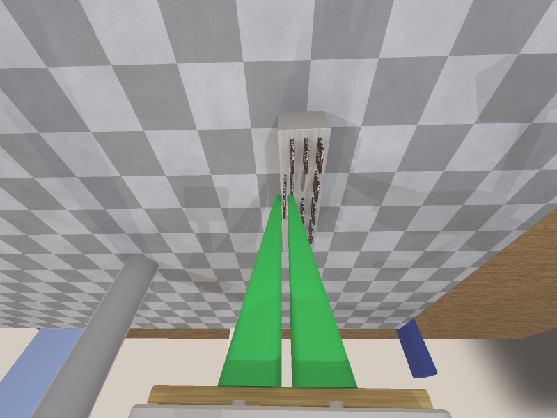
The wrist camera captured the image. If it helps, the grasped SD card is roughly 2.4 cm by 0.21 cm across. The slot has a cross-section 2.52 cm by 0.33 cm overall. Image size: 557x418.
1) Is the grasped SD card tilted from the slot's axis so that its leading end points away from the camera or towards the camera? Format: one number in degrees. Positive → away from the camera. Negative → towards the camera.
-0.4

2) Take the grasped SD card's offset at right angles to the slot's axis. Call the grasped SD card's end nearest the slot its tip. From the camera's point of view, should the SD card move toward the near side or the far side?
Toward the far side.

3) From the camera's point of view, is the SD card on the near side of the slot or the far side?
The near side.

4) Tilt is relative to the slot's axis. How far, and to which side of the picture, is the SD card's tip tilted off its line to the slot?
2.7° to the right
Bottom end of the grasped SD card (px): (285, 184)
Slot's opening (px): (303, 181)
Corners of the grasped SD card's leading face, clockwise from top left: (284, 174), (286, 174), (286, 194), (284, 194)
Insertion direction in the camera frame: [0.01, -0.70, 0.72]
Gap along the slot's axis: 1.84 cm
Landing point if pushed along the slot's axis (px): (285, 173)
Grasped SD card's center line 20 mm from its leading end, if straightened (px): (285, 199)
